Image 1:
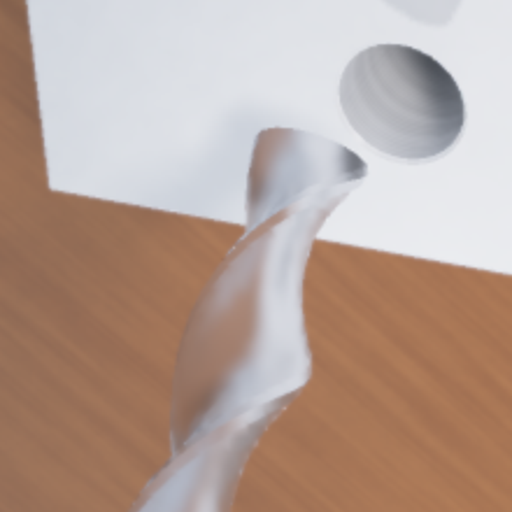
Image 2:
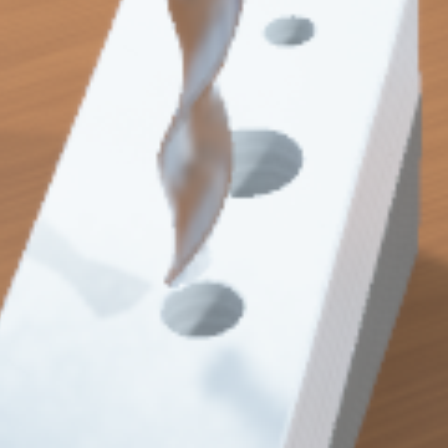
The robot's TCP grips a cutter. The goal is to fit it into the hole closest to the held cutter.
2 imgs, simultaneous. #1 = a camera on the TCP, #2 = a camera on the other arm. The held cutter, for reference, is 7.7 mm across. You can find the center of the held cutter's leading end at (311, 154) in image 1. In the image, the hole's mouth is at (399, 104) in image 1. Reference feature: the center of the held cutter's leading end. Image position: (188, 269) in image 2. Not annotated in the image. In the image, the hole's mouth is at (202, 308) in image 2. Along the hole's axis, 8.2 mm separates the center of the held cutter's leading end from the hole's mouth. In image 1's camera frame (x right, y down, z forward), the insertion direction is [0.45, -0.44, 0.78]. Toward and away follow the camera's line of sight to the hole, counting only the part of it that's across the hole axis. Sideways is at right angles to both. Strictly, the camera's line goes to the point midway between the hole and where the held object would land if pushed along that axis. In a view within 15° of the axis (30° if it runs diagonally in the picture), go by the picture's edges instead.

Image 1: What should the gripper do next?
Tilt the cutter's tail end 11.1° left, pivoting on its leading end. Shift the cutter 3 mm right and 1 mm to the near side. Then slide it straight in.
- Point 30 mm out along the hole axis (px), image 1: (222, 359)
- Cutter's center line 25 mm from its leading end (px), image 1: (224, 423)
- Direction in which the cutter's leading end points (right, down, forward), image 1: [0.29, -0.53, 0.80]
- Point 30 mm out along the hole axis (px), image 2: (179, 81)
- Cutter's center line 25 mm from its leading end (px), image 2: (201, 52)
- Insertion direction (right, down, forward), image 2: [0.18, 0.67, 0.72]
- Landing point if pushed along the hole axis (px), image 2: (194, 327)
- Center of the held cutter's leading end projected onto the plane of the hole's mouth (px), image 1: (355, 95)
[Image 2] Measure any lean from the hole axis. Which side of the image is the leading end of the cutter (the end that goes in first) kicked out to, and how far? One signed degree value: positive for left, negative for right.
7.7°
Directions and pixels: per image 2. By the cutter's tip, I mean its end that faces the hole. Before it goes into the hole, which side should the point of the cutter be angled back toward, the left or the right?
It should be angled back toward the right.
